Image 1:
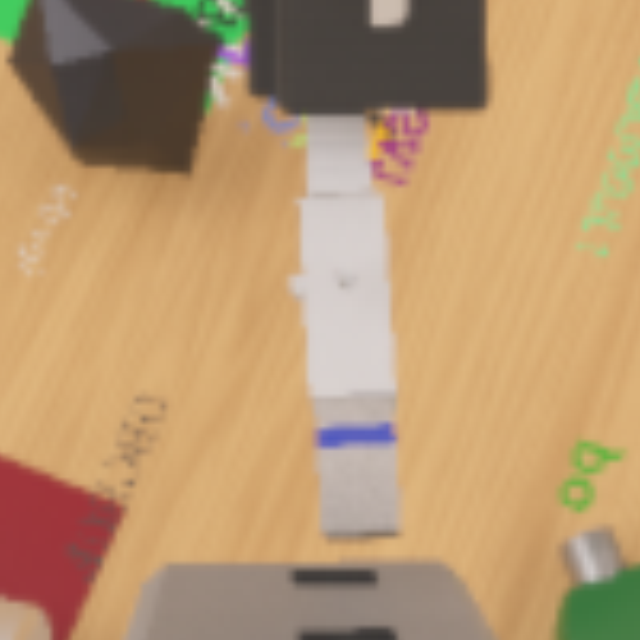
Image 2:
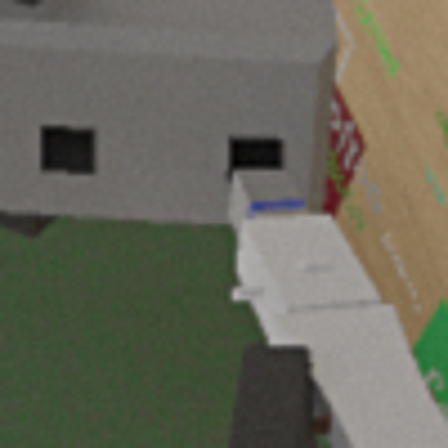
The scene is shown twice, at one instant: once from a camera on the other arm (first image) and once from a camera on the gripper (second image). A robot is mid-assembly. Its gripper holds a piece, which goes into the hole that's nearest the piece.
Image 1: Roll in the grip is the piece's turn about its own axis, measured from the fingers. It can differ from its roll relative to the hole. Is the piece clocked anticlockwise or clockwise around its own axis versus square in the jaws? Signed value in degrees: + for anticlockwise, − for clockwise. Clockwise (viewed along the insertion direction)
-10

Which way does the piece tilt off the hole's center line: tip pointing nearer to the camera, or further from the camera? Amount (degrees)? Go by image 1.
Nearer, 15°

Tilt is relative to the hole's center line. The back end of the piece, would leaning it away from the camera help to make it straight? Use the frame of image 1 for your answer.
No

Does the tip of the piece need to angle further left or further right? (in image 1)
Further left

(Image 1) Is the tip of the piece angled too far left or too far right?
Too far right

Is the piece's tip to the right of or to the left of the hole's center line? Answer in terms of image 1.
Right

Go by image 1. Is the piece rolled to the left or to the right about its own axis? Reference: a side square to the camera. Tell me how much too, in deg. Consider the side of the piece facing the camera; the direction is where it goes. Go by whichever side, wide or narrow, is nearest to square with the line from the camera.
Hard to tell from this view: probably between 35° left and 3° right. I'd look again from closer, or from another side.
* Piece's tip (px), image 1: [362, 536]
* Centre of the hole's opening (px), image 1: [334, 576]
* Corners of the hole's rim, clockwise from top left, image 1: [291, 569], [374, 568], [379, 583], [293, 585]
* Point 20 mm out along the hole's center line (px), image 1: [331, 360]
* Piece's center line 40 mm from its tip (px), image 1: [337, 120]
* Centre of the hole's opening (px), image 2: [255, 160]
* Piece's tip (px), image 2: [256, 191]
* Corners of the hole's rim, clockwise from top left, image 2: [228, 135], [285, 138], [282, 184], [226, 182]
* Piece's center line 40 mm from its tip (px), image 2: [357, 379]
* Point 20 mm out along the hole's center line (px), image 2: [257, 248]
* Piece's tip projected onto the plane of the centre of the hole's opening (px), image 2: [255, 176]
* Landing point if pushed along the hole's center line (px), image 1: [362, 575]
